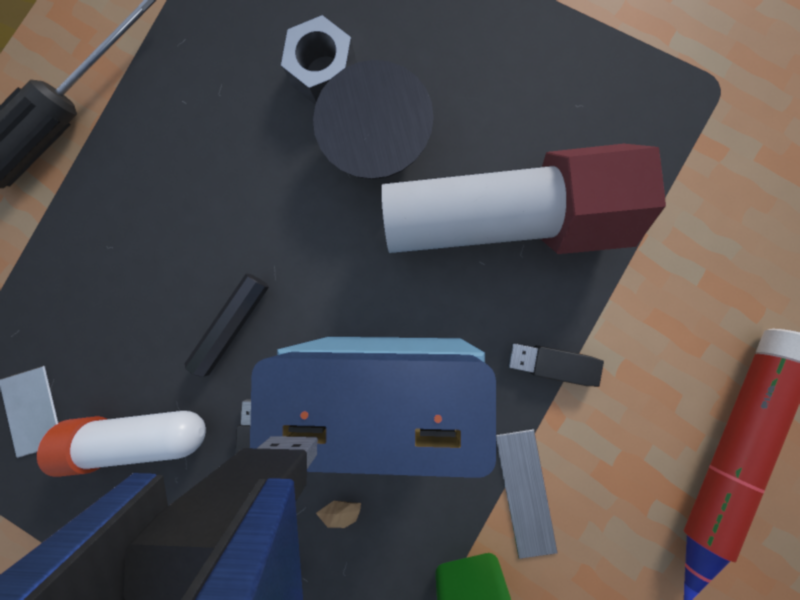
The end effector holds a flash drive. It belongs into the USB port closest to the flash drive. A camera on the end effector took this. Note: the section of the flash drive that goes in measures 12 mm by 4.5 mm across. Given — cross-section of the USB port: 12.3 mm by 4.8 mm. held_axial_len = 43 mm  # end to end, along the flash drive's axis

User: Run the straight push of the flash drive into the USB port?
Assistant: Yes. It's lined up and straight, so slide it straight in.
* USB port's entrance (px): (304,434)
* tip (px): (293,445)
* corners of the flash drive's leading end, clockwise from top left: (270,435), (317,437), (317,455), (270,454)
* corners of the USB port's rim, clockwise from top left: (282,424), (326,426), (326,443), (282,442)
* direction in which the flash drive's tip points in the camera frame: [0.05, 0.04, 1.00]
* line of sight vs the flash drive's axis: 27°
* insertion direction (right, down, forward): [0.06, 0.04, 1.00]
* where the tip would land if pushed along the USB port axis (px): (304,434)
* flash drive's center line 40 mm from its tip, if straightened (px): (186,557)
